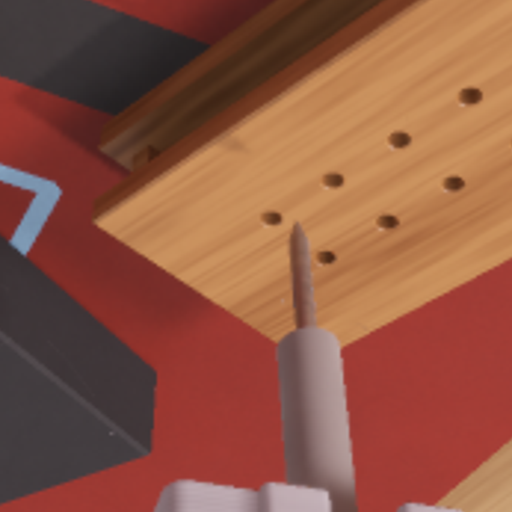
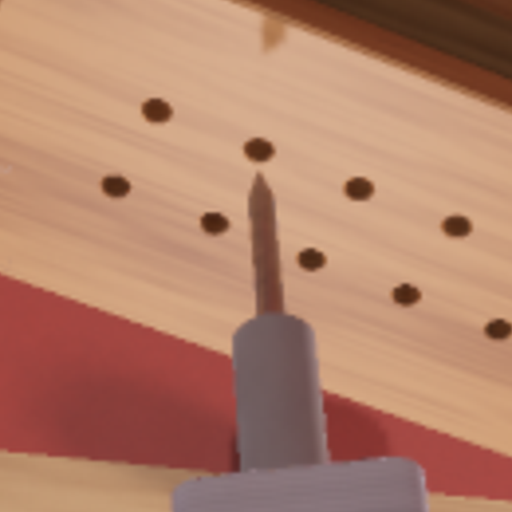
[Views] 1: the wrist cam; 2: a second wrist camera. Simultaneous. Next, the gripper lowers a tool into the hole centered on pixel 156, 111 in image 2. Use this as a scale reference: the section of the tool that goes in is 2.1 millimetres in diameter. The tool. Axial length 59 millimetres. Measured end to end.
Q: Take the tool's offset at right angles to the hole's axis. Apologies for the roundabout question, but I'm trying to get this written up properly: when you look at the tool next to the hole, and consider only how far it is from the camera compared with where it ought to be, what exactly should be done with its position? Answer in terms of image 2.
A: Move it farther from the camera
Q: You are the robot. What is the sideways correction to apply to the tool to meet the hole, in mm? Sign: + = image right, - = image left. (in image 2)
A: -8.8 mm
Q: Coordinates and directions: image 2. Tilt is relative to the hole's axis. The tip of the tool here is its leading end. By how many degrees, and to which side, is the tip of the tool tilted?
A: 7° to the left
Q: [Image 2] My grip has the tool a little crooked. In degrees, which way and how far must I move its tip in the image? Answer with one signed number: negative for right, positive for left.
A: -7°
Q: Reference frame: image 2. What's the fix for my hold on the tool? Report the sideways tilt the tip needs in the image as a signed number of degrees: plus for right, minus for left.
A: 7°
